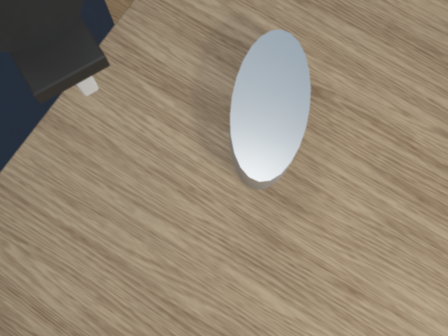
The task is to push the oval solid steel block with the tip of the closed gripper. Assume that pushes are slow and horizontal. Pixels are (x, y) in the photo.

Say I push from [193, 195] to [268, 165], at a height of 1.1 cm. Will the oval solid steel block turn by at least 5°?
Yes.
